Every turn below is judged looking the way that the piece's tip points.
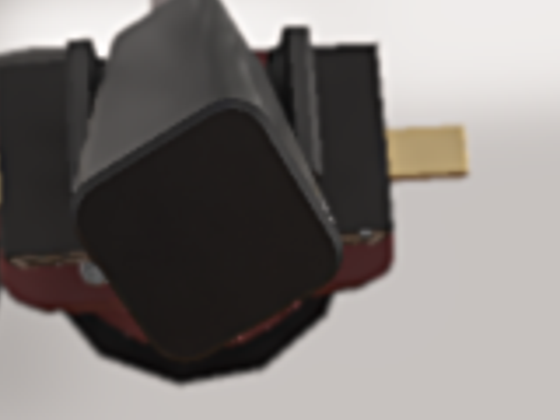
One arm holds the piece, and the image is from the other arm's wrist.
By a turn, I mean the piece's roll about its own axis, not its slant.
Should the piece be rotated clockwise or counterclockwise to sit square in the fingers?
Counterclockwise

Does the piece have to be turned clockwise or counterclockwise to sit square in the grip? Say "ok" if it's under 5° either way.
Counterclockwise

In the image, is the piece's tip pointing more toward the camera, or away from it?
Toward
